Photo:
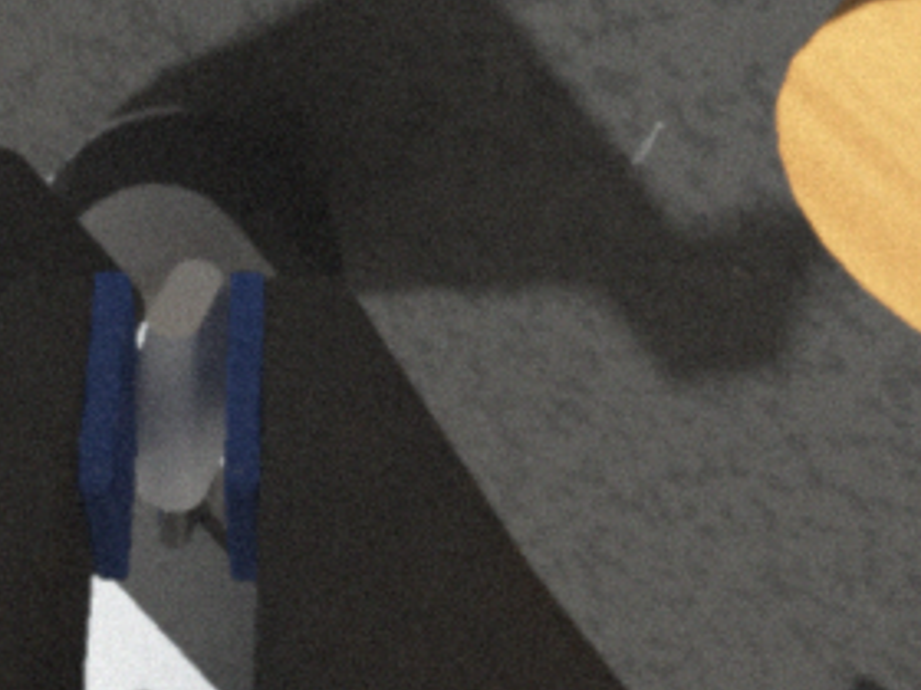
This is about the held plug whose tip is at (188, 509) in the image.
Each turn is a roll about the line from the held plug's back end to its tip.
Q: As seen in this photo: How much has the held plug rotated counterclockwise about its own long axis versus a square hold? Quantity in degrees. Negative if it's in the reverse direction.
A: -19
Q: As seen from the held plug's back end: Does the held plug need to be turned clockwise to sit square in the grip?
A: No
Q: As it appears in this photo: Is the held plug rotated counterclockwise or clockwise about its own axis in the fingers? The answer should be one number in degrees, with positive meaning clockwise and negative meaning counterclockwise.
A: 19
